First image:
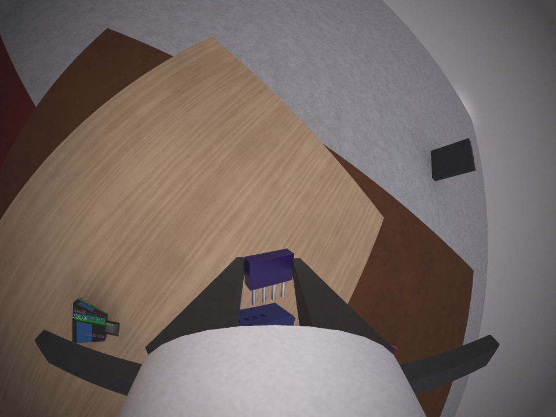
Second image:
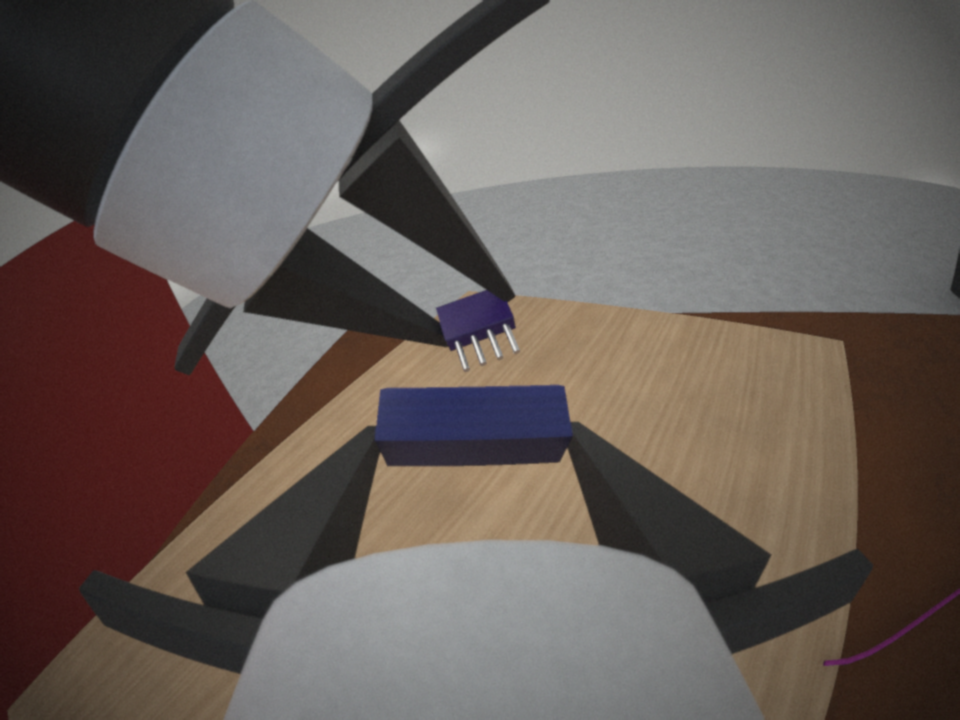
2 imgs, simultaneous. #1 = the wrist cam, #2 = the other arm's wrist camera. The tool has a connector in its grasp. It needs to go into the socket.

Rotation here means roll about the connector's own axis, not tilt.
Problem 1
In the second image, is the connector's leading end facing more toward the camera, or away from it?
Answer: Toward
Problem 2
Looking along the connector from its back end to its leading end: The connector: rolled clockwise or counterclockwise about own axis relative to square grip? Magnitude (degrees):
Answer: Counterclockwise, 27°
